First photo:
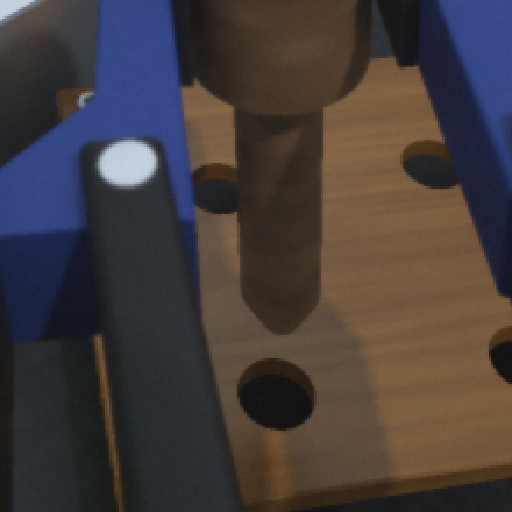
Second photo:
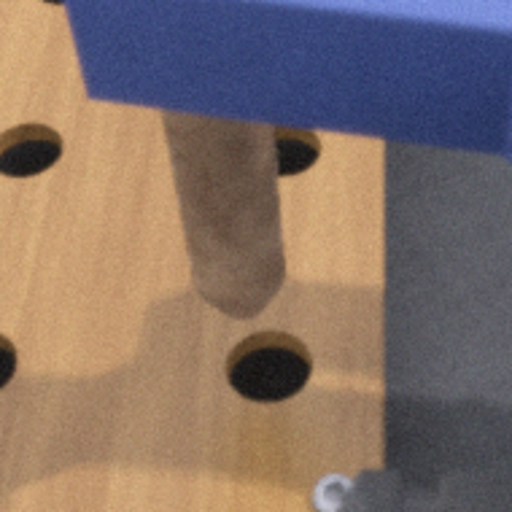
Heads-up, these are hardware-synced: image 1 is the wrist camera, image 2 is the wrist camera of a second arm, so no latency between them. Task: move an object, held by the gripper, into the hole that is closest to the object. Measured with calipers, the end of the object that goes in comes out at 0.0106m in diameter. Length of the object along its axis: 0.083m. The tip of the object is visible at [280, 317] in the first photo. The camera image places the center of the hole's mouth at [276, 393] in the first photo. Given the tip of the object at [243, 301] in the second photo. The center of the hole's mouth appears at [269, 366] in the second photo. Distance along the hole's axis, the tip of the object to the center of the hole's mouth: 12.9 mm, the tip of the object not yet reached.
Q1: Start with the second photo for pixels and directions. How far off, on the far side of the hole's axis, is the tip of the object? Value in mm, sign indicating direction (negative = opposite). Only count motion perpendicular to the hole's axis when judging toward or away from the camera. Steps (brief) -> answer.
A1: The second photo: leading end at [243, 301], hole at [269, 366]
The first photo: leading end at [280, 317], hole at [276, 393]
Let g be the gap along the axis, d the offset away from the second photo's camera, and s the offset to the right in the second photo
s ≈ -2.1 mm
In the second photo it looks 7.7 mm out along the axis: 0.57 g + 0.82 d + 0.01 s = 7.7
In the first photo it looks -0.6 mm across the axis (right is positive): 0.87 d + 0.5 s = -0.6
Solving: g = 12.8 mm, d = 0.5 mm
=> 0.5
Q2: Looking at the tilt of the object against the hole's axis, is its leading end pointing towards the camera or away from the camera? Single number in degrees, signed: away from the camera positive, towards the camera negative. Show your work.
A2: Leading end at [243, 301]
30 mm back along its center line: [220, 140]
If it were straight, that would be at [218, 120]
The difference has a component of 19.4 px towards the camera
At about 7.22 px/mm, that's 19.4 / 7.22 = 2.7 mm
Its upper end leans asin(2.7 / 30) = 5° that way, so its leading end points away from the camera
=> 5
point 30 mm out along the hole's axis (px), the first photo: [294, 242]
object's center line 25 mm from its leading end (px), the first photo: [279, 189]
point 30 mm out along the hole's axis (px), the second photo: [250, 206]
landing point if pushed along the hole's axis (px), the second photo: [251, 364]
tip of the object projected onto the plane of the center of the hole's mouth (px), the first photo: [274, 378]
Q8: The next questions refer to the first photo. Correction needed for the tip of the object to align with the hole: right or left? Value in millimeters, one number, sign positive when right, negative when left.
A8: 0.6
